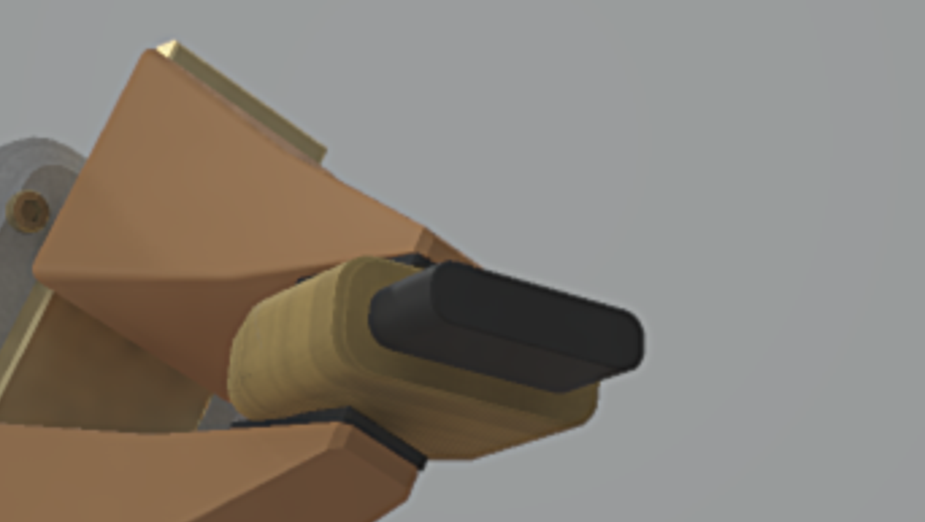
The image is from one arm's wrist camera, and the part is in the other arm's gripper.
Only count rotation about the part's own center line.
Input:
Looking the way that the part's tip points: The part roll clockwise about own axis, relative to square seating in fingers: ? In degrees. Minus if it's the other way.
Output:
17

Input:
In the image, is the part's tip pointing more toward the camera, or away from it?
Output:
Toward

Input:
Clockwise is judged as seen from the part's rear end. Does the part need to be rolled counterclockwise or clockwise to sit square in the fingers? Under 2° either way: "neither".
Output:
Counterclockwise
